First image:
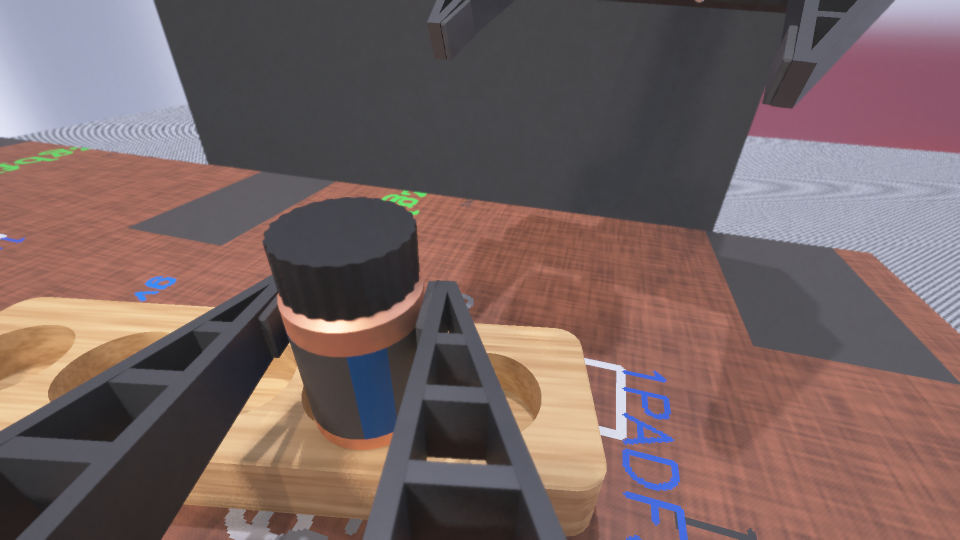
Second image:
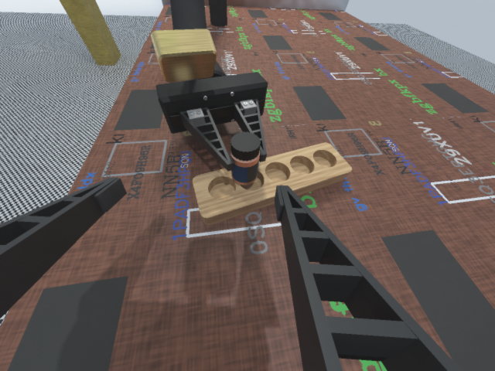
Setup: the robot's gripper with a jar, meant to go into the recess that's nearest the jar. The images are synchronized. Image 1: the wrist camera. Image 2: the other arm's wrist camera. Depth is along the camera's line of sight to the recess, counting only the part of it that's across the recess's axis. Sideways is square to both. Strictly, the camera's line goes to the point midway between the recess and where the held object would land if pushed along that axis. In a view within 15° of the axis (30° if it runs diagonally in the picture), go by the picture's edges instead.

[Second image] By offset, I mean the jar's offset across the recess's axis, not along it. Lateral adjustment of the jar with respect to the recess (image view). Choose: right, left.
Right
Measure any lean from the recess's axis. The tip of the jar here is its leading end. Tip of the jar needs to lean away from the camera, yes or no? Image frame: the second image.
Yes
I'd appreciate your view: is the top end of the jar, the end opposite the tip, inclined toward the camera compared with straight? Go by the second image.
No
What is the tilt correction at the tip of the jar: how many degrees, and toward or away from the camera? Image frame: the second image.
1.8° away from the camera
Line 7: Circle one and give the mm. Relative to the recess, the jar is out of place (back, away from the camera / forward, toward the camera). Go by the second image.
Back, away from the camera, 3.4 mm
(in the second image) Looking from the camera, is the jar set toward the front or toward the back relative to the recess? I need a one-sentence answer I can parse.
It is set toward the back.
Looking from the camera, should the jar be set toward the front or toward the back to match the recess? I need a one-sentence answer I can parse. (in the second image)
It should be set toward the front.
